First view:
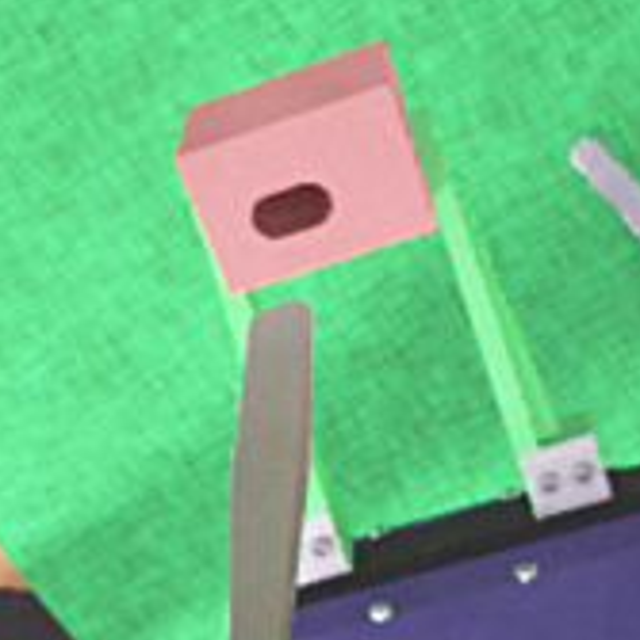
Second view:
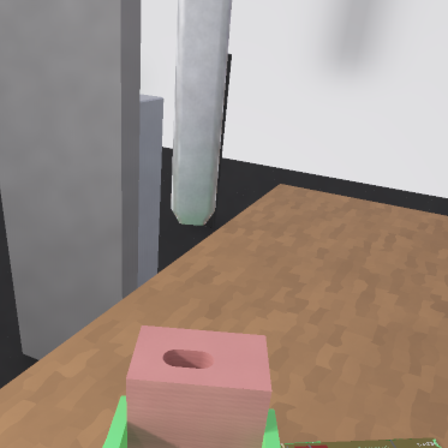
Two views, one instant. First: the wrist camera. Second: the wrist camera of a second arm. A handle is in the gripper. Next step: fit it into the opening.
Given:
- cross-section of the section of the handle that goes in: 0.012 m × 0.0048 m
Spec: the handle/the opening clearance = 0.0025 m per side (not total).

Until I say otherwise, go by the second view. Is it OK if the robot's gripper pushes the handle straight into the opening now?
Yes. It's lined up and straight, so guide it straight in.
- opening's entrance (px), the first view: (291, 211)
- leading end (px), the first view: (280, 310)
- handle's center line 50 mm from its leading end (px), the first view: (271, 445)
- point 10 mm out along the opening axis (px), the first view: (290, 228)
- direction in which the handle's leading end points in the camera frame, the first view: [0.06, -0.48, 0.88]
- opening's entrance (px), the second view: (188, 358)
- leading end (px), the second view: (192, 222)
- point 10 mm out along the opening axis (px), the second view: (190, 333)
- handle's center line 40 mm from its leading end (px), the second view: (201, 59)
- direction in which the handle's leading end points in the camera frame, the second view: [-0.05, 0.85, 0.53]
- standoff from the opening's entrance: 47 mm
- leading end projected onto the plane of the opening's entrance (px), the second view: (184, 360)
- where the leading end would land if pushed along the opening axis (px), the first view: (287, 218)
